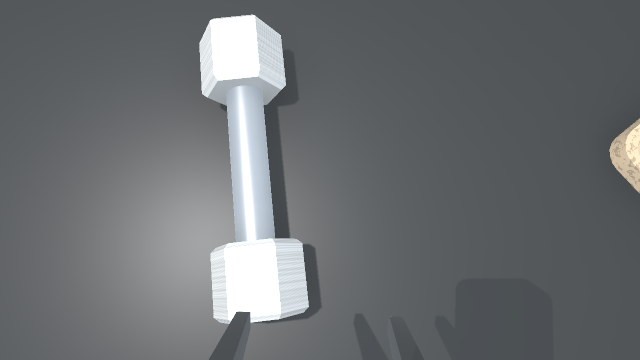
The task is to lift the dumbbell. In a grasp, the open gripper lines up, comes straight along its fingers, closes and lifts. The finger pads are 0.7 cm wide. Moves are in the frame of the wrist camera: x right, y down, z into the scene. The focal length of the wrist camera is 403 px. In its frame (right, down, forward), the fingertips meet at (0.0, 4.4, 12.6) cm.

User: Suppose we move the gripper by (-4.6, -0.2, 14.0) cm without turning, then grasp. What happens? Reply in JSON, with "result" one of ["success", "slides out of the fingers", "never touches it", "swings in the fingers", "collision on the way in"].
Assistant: {"result": "collision on the way in"}
